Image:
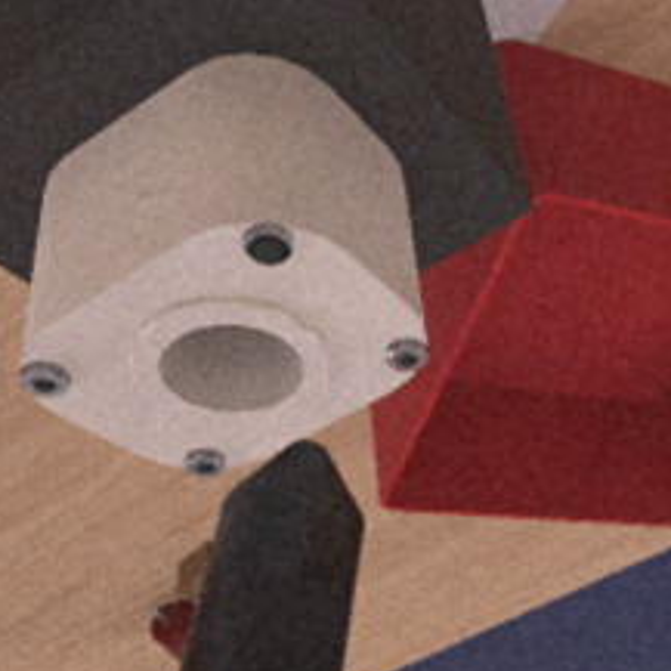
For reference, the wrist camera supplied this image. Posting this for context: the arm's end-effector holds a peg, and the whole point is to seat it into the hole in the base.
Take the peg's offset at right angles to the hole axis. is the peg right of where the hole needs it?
yes
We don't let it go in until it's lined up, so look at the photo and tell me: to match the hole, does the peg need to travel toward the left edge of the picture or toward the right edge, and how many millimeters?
Toward the left edge, 9 mm
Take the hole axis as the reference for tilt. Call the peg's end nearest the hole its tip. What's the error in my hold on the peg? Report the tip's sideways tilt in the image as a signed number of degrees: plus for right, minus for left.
11°
